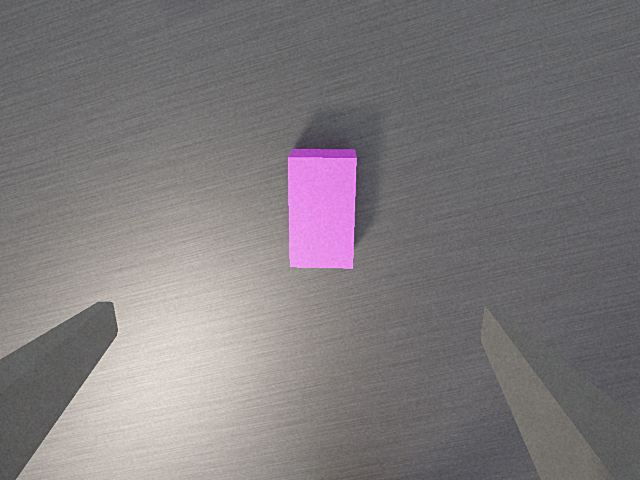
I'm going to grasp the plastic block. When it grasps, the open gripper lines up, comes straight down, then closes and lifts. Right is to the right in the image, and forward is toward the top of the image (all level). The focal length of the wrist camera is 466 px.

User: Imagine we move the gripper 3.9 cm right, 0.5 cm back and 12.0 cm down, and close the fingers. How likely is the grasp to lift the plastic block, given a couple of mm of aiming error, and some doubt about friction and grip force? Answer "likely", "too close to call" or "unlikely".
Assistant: unlikely

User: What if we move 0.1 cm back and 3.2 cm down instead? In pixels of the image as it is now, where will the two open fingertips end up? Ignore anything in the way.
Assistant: (163, 266) and (451, 269)
